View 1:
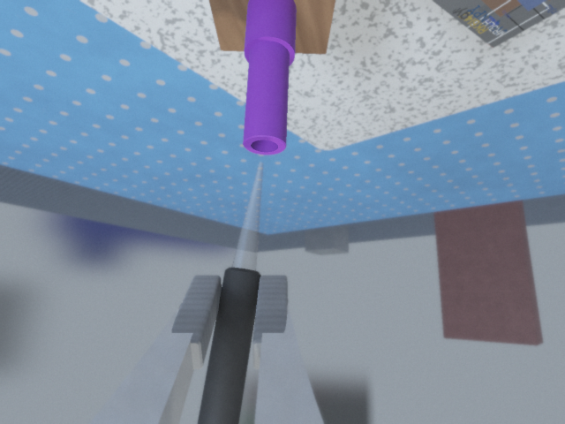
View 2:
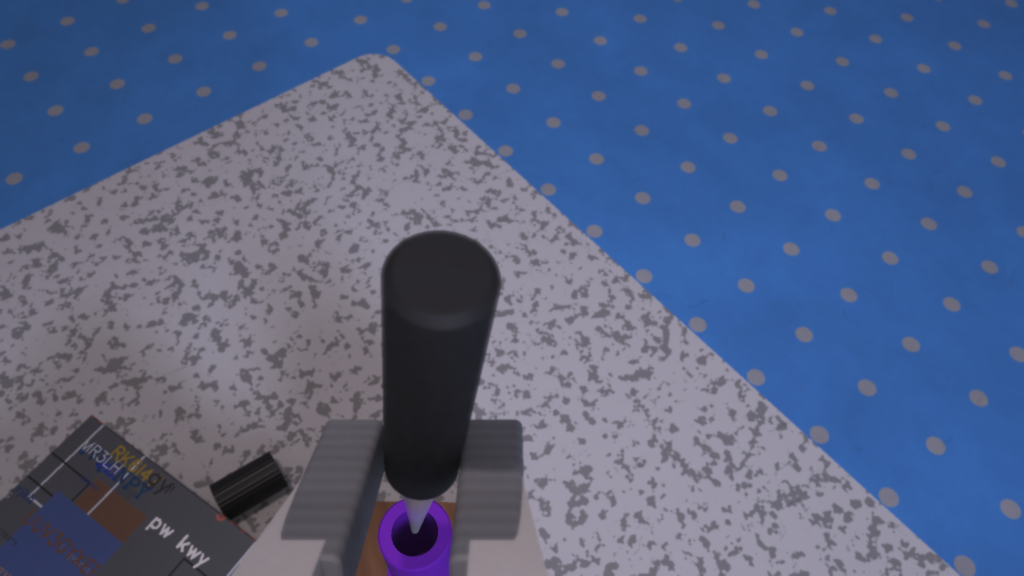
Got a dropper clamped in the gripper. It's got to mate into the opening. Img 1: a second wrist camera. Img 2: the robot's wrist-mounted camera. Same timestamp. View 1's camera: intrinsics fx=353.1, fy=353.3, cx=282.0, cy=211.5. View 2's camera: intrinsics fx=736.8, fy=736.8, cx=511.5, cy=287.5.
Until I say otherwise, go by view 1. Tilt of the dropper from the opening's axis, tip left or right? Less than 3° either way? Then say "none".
Right

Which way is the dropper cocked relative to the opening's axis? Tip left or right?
Right

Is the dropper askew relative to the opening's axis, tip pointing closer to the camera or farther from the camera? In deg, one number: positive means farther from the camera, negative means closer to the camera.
-0.6

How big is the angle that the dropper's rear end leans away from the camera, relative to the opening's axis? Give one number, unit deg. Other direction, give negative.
+0.6

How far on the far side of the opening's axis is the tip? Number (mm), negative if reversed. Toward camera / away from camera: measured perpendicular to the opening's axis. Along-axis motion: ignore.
-1.2

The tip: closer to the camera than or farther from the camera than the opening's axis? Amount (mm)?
Closer, 1.2 mm
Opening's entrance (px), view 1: (264, 146)
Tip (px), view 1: (261, 163)
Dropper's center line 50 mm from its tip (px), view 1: (236, 313)
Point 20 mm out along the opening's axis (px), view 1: (261, 200)
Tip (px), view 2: (414, 529)
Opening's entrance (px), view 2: (414, 532)
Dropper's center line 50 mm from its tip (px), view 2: (425, 432)
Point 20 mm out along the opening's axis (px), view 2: (406, 502)
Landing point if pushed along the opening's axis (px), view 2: (417, 538)
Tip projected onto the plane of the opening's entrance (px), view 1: (262, 144)

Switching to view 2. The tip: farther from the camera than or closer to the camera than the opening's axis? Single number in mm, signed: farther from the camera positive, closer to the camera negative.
-1.4

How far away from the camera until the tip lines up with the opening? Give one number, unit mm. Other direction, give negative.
+1.4
